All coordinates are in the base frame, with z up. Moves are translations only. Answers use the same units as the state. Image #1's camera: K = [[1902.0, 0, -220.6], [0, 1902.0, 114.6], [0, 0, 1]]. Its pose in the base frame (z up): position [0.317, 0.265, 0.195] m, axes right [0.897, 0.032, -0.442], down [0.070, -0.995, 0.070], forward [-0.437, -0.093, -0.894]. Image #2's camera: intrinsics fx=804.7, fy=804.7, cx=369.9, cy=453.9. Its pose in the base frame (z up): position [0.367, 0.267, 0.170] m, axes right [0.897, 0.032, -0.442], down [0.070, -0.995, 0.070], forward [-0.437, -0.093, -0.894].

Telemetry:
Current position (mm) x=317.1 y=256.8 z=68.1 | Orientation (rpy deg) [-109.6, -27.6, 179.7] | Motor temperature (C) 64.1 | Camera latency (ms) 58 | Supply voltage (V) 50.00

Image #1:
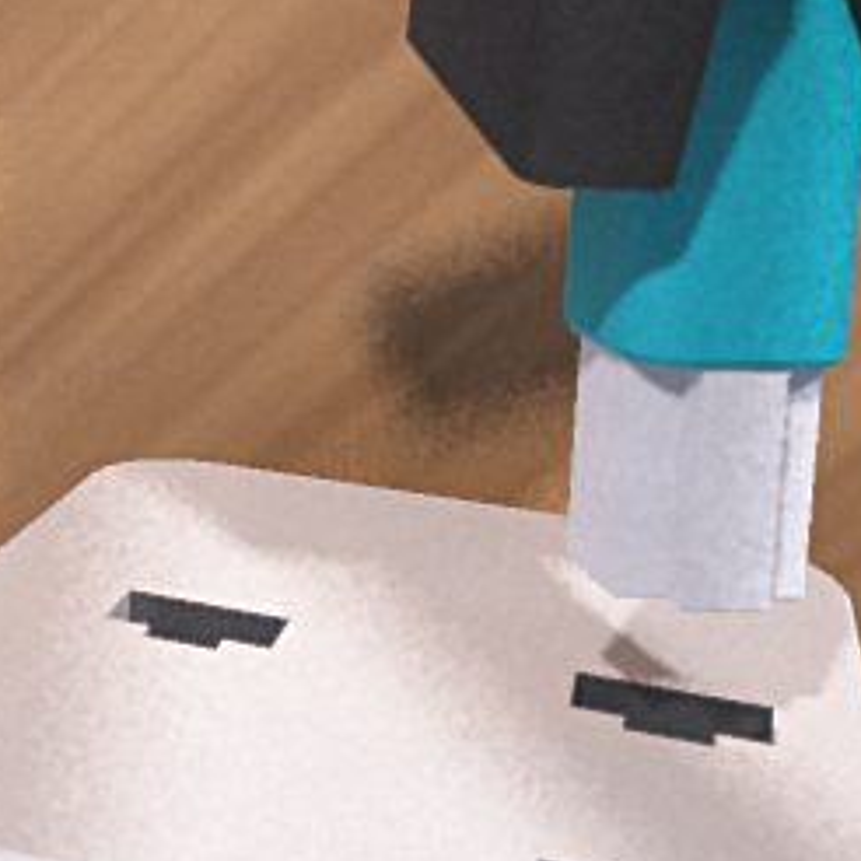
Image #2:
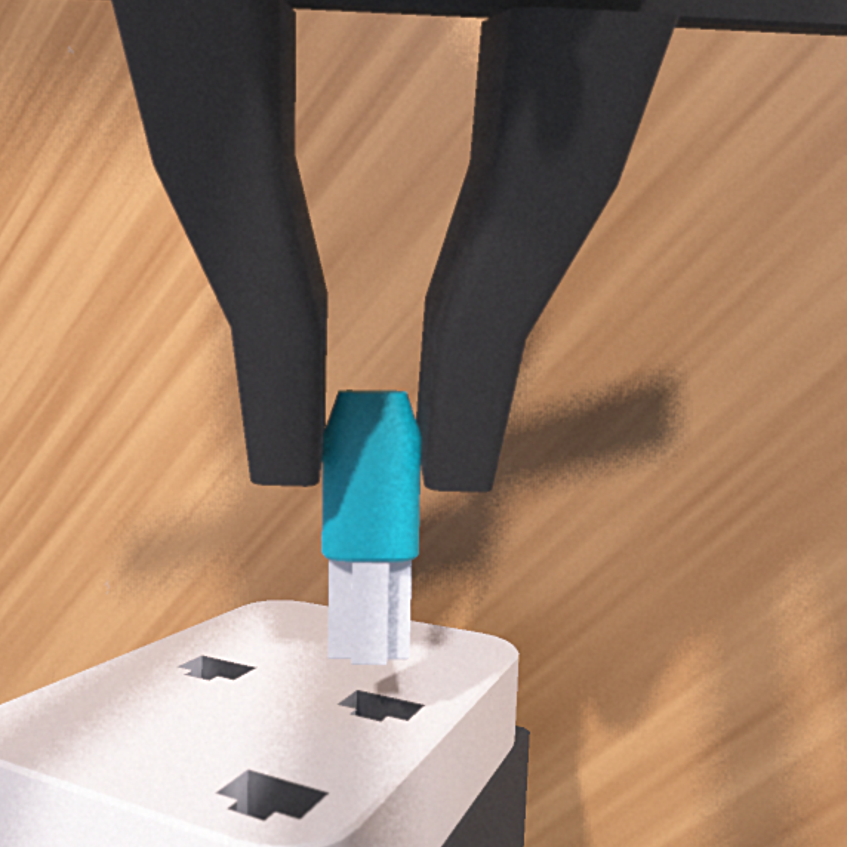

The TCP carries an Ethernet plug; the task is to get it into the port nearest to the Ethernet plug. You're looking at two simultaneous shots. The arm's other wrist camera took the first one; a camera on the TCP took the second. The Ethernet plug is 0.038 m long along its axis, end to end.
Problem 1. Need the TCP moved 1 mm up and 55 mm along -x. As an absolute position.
x=262.1 y=256.8 z=69.1
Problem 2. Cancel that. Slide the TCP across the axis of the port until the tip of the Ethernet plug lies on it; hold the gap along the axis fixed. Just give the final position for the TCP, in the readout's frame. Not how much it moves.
x=317.1 y=256.8 z=62.9
